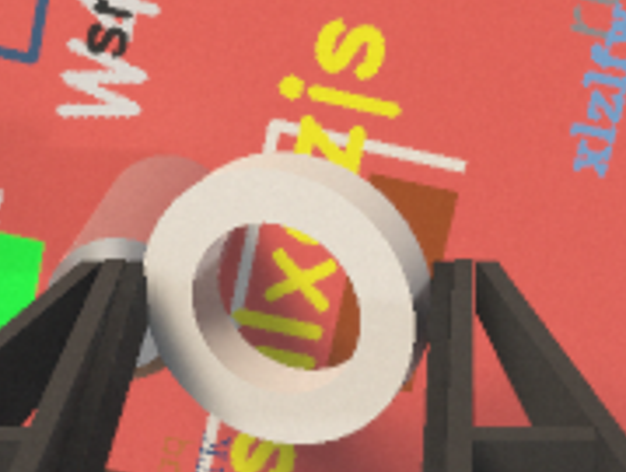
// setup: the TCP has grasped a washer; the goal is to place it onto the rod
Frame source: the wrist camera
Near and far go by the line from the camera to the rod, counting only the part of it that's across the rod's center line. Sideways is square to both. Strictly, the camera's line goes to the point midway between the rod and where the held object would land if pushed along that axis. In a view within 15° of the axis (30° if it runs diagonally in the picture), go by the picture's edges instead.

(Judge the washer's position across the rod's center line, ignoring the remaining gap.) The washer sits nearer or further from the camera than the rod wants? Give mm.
Nearer, 11 mm.
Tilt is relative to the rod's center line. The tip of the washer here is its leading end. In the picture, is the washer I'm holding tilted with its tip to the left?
No
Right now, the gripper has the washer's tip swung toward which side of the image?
Right
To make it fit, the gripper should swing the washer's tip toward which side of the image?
Left
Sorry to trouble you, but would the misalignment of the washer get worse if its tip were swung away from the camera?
No
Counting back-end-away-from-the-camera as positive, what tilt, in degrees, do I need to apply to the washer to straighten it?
-9 degrees
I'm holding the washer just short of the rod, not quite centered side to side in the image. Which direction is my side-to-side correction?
Leftward.
